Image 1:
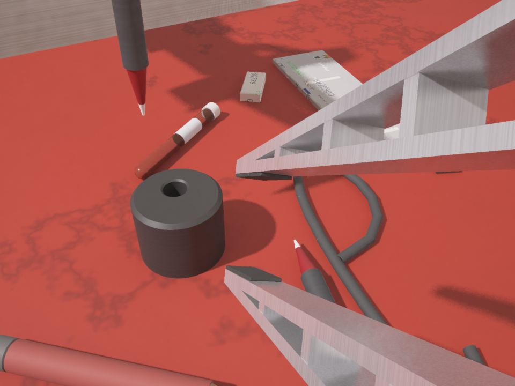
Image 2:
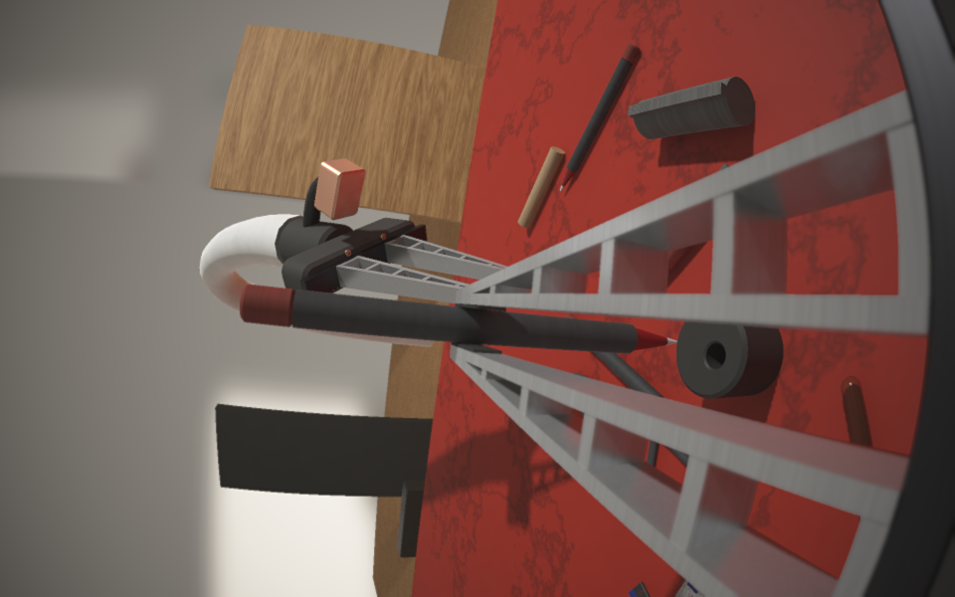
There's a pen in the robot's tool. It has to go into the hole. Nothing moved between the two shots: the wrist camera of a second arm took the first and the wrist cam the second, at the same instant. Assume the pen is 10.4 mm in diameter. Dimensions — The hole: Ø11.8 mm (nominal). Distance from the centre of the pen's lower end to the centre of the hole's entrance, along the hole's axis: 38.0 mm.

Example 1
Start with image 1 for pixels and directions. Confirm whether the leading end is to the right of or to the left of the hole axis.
left

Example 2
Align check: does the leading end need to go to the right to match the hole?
yes

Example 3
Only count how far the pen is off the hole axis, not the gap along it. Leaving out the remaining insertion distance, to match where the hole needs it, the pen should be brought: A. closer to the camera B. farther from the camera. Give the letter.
A

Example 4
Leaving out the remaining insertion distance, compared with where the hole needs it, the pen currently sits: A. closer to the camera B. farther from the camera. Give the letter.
B

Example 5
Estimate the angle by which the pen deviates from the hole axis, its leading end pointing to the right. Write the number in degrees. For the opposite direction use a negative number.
-1

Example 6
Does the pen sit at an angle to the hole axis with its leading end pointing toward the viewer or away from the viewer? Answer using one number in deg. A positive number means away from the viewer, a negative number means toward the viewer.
2

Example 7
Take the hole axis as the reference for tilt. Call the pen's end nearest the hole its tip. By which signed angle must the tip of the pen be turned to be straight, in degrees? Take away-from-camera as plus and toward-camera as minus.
-2°

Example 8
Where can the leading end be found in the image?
(143, 114)

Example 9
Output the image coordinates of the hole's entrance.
(174, 187)

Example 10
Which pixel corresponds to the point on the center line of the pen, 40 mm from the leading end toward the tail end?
(129, 26)

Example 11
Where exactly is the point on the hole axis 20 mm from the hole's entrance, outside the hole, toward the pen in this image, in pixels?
(170, 154)

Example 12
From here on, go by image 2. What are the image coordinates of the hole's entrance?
(714, 355)

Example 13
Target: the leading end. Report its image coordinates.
(676, 342)

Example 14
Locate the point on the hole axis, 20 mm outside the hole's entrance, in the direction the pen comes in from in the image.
(686, 354)

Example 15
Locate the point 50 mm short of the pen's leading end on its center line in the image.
(565, 333)

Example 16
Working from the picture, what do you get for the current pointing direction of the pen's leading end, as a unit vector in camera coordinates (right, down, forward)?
[0.94, 0.10, 0.32]

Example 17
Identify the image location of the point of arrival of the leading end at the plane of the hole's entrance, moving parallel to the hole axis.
(732, 345)

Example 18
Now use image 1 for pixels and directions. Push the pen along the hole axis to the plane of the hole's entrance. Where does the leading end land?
(155, 181)
